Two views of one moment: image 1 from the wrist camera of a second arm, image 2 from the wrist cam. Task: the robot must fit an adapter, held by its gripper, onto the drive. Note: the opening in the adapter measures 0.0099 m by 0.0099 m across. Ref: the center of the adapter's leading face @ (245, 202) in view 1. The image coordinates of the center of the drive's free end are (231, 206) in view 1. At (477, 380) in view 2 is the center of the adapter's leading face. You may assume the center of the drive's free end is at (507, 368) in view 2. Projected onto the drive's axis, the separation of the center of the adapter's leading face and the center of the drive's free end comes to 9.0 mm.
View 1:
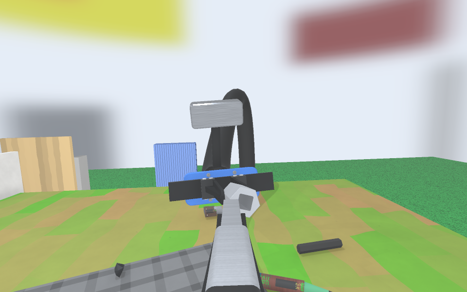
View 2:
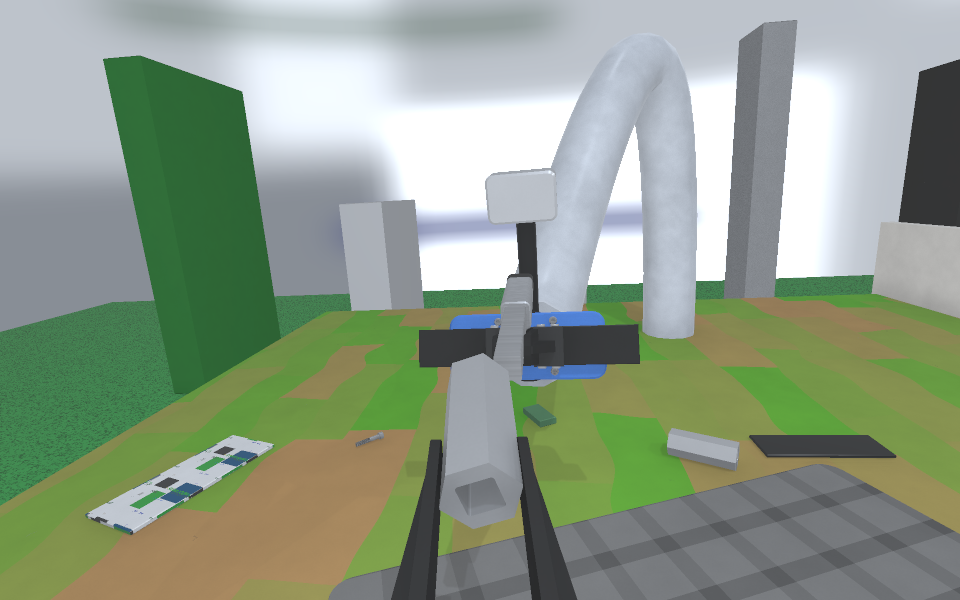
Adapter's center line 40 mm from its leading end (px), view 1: (235, 195)
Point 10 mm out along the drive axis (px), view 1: (231, 202)
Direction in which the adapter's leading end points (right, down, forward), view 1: [0.16, -0.08, -0.98]
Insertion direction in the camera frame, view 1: [0.03, 0.02, -1.00]
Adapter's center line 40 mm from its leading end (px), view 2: (479, 467)
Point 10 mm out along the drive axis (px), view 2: (505, 382)
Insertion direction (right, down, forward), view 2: [0.12, -0.33, 0.94]
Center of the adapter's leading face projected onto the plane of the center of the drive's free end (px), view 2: (480, 368)
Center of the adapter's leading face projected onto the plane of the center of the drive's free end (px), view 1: (246, 205)

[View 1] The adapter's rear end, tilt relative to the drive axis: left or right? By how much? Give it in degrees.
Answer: Left, 8.5 deg

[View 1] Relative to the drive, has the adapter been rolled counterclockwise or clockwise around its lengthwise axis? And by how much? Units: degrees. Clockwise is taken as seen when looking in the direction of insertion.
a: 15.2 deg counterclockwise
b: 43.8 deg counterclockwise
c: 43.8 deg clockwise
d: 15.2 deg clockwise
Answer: a

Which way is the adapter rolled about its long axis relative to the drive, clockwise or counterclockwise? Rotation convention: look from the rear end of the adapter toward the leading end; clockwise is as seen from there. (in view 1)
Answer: Counterclockwise

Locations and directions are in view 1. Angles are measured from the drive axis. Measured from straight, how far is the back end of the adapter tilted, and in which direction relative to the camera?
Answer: 5.0°, away from the camera

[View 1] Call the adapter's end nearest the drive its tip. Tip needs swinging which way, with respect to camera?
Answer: Away from the camera.

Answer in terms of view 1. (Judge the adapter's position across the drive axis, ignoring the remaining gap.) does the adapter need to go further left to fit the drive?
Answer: yes

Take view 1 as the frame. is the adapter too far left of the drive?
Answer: no

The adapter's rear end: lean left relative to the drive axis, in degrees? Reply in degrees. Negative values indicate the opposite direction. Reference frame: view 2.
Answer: -9.1

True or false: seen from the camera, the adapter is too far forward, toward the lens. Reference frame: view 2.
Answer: False

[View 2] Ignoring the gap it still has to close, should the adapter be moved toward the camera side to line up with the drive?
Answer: Yes

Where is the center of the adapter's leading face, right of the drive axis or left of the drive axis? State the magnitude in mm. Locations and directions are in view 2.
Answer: Left, 9.2 mm

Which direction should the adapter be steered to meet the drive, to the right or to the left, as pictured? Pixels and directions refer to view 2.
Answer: It should be steered to the right.
